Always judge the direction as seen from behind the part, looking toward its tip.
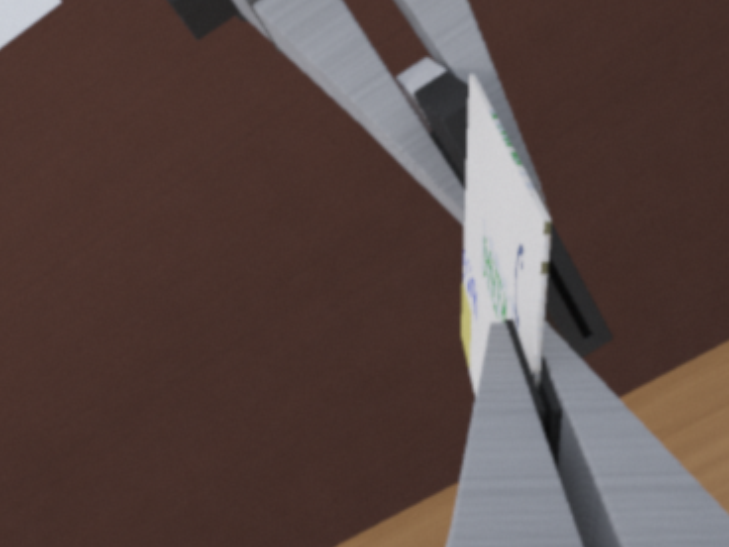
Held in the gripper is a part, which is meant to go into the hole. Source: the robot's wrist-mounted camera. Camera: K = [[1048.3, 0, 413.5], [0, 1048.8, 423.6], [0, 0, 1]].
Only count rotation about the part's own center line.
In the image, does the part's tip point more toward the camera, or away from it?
away
